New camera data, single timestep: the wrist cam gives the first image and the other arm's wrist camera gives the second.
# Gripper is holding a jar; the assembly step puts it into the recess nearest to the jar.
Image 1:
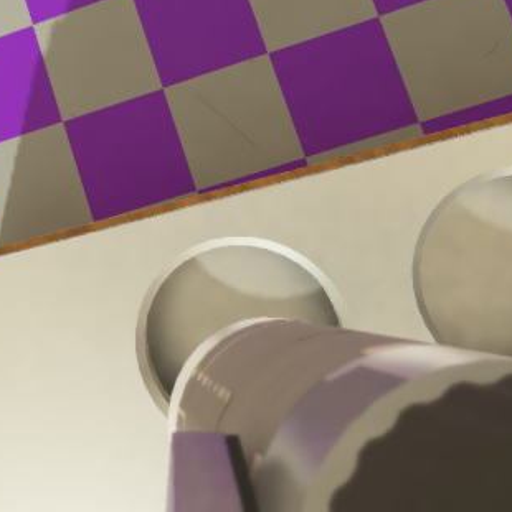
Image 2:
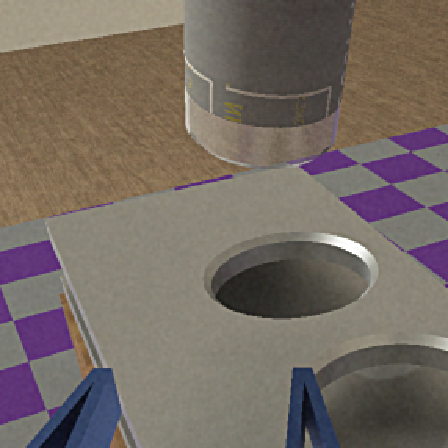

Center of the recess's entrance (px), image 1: x=242, y=345
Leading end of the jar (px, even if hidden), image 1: x=272, y=425
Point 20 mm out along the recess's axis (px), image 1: x=246, y=366
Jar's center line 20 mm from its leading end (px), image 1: x=309, y=451
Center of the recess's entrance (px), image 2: x=290, y=271
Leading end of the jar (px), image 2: x=261, y=132
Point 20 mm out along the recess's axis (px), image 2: x=285, y=203
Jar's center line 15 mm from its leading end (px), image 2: x=265, y=71
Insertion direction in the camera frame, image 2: [0.04, 0.80, 0.60]
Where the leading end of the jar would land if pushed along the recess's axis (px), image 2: x=274, y=279
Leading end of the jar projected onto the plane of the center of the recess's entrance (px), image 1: x=259, y=368
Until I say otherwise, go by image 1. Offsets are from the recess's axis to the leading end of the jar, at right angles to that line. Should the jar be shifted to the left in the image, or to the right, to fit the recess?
It should be shifted to the left.
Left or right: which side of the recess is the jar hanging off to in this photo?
right
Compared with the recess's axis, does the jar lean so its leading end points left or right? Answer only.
Left
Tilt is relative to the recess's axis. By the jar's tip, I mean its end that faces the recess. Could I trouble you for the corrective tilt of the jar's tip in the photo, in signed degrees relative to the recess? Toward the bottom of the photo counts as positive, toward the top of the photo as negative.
-7°
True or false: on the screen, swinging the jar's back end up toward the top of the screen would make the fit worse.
True
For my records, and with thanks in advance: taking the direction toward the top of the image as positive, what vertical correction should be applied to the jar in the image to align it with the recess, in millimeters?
+4.9 mm
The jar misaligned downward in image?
Yes
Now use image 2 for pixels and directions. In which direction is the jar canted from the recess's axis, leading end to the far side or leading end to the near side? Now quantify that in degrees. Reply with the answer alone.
Far side, 10°
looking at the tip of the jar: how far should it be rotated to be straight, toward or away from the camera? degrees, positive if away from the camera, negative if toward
-10°
